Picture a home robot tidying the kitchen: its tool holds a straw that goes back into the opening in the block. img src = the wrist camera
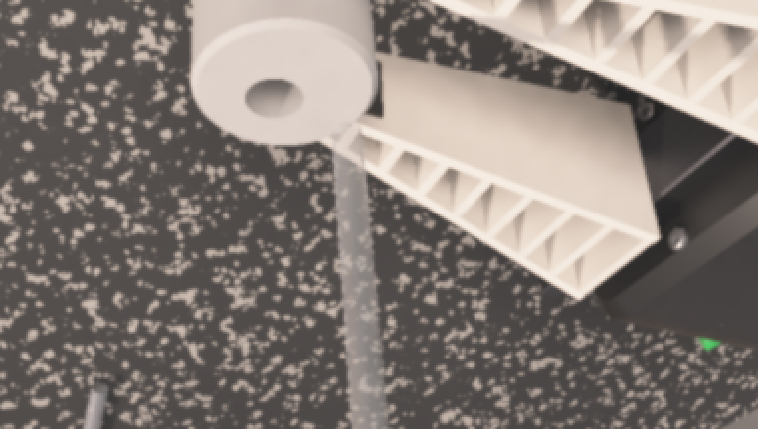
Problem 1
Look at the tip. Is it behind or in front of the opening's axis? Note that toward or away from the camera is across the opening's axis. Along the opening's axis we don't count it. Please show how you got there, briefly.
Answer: Tip at [346, 131], opening at [274, 99]
Gap along the axis ≈ 11.6 mm
Pushed straight in, it lands at [342, 77]
Its miss has a component of 18.4 px toward the viewer
Scale that way ≈ 3.89 px/mm
Offset = 18.4 / 3.89 = 4.7 mm
Answer: In front

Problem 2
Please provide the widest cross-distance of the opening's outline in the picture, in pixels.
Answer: 60 px

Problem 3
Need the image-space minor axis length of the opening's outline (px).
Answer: 39 px

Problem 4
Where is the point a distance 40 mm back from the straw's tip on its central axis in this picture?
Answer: [364, 352]

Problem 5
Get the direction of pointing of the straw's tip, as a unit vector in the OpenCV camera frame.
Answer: [-0.07, -0.86, 0.50]

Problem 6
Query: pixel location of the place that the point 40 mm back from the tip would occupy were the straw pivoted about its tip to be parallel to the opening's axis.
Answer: [364, 352]
